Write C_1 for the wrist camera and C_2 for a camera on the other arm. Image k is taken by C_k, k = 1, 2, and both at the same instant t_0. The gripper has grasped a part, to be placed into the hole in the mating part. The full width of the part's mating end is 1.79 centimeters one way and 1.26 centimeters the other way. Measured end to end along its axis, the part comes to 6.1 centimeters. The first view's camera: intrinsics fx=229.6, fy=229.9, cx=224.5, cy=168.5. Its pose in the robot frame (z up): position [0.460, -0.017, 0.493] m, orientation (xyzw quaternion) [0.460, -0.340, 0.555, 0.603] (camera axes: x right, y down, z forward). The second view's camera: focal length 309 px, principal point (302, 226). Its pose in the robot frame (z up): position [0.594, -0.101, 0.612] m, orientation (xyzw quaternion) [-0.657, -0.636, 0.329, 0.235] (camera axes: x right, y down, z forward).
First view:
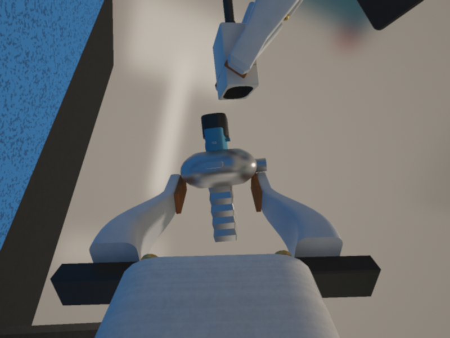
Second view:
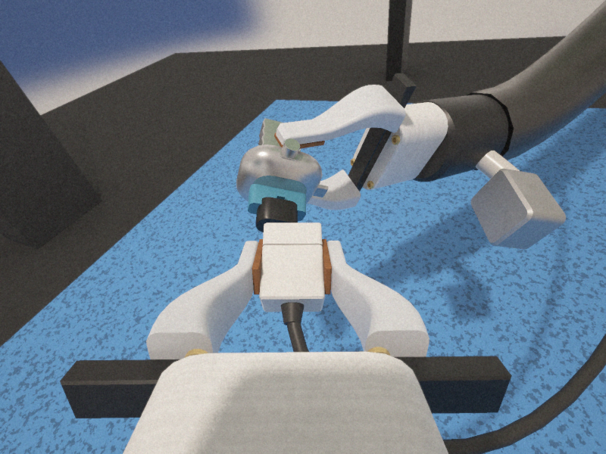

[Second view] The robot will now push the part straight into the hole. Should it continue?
Not yet. Twist the part 17.7° clockwise, as seen from its rear end. Move the part 7 mm right and 12 mm towards the camera. Then guide it straight in.
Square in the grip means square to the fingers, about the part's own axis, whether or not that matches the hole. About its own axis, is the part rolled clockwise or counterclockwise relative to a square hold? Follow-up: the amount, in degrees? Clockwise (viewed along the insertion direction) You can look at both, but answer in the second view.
counterclockwise, 5.8°
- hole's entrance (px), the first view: (237, 93)
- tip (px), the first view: (214, 117)
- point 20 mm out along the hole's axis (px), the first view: (242, 133)
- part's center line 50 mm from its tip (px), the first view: (225, 214)
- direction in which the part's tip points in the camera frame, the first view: [-0.11, -0.99, 0.00]
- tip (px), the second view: (276, 227)
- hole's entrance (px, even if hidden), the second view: (292, 233)
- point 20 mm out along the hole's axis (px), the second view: (293, 191)
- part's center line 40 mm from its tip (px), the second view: (279, 158)
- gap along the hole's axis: 9 mm
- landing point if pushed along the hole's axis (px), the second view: (275, 246)
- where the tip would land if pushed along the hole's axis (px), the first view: (212, 98)
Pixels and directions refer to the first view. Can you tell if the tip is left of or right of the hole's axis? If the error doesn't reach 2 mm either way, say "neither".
left
